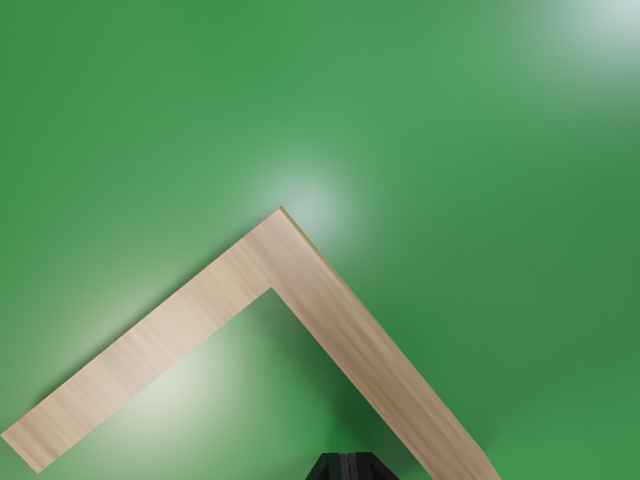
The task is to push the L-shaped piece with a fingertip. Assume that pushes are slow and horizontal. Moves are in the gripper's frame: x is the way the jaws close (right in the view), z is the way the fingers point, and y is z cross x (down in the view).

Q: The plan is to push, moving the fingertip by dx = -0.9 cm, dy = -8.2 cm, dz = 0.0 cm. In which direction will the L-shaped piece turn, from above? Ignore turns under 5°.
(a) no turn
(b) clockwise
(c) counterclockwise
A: c
